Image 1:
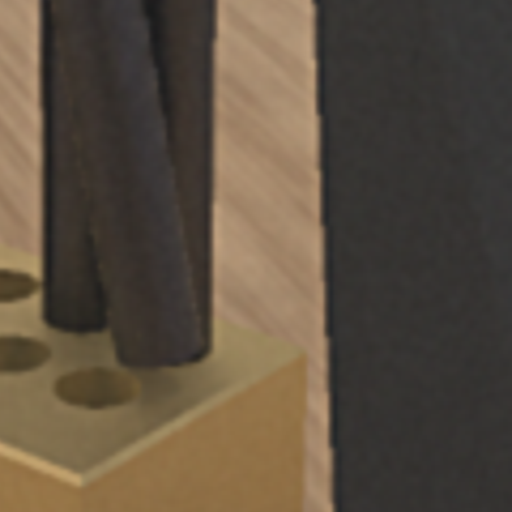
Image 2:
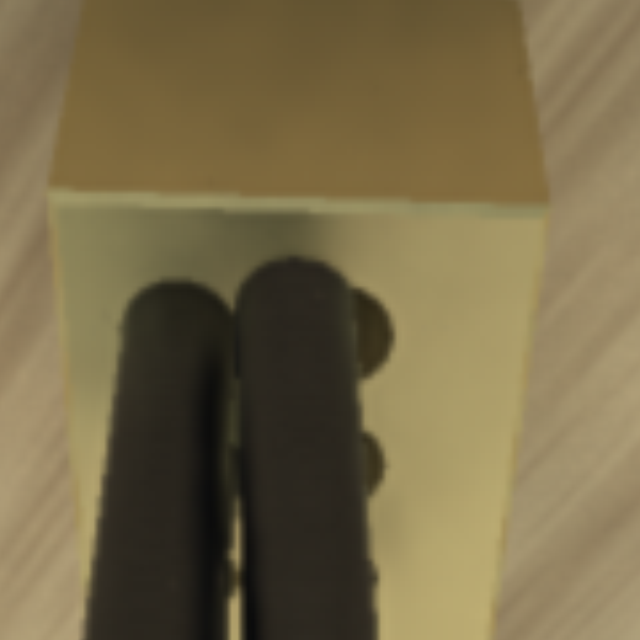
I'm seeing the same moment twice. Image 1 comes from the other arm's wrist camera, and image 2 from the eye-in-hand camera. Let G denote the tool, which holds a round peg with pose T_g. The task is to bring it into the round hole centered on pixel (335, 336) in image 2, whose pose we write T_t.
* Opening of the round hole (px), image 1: (96, 387)
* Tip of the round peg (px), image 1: (158, 351)
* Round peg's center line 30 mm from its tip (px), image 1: (110, 81)
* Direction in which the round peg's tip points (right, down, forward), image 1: [0.17, 0.96, 0.22]
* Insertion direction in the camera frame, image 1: [0.00, 0.95, 0.30]
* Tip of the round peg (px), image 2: (294, 305)
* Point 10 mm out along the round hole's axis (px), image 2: (336, 408)
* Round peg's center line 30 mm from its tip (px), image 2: (307, 608)
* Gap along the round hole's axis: 5 mm
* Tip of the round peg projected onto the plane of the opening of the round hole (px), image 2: (295, 272)
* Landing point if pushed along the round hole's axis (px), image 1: (158, 392)
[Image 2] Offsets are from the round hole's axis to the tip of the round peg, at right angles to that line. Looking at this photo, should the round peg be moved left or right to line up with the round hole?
It should be moved right.
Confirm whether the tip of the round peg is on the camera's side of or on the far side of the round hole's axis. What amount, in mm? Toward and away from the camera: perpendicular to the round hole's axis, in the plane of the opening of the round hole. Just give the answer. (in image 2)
Camera's side, 6 mm
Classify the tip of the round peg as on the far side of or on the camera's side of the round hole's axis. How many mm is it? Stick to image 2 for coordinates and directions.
Camera's side, 6 mm
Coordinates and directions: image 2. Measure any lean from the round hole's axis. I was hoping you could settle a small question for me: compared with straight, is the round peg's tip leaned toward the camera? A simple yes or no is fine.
Yes
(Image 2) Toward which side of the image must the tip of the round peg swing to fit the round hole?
Right
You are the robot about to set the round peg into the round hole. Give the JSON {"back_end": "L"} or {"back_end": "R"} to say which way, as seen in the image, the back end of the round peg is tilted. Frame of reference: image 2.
{"back_end": "R"}
